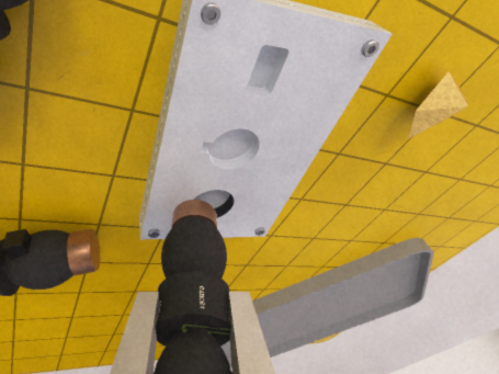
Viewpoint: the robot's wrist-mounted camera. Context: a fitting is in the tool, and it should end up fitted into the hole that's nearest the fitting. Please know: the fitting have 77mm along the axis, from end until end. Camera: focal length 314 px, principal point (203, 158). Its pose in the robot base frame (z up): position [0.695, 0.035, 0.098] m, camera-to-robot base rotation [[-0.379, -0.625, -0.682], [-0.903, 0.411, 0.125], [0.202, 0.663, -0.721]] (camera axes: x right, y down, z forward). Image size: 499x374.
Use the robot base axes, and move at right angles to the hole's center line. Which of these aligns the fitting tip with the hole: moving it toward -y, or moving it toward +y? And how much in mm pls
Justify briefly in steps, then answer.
Move to the right ≈ 8.3 mm, along [-0.24, -0.97, 0.00]
Move further from the camera ≈ -0.2 mm, along [-0.97, 0.24, 0.00]
y: 8.3 × -0.97 + -0.2 × 0.24 = -8.1 mm
Answer: 8.1 mm -y

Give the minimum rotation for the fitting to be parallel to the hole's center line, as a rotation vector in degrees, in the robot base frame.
[8, -10, 0]

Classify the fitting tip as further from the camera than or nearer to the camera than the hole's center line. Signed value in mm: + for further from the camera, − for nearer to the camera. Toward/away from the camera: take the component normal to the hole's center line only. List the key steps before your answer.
Tip at (194, 214), hole at (211, 205)
Gap along the axis ≈ 2.1 mm
Pushed straight in, it lands at (193, 210)
Its miss has a component of 0.2 px further from the camera
Scale that way ≈ 1.39 px/mm
Offset = 0.2 / 1.39 = 0.1 mm
Answer: 0.1

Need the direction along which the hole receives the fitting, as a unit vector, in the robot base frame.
[0.00, 0.00, -1.00]

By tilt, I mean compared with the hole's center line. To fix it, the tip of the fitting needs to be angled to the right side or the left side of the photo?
It needs to be angled to the left side.

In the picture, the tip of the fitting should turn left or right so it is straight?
left

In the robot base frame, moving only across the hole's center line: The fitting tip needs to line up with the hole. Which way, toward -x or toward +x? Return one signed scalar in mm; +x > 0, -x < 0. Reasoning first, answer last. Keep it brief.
Move to the right ≈ 8.3 mm, along [-0.24, -0.97, 0.00]
Move further from the camera ≈ -0.2 mm, along [-0.97, 0.24, 0.00]
x: 8.3 × -0.24 + -0.2 × -0.97 = -1.8 mm
Answer: -1.8

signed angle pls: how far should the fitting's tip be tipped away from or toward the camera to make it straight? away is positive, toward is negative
-8°

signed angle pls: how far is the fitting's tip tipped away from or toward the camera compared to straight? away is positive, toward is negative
+8°
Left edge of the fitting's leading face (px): (174, 217)
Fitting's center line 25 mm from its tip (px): (194, 263)
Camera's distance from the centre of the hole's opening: 14.1 cm
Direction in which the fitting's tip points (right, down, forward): [-0.02, -0.60, 0.80]
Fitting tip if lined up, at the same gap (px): (212, 209)
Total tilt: 12°
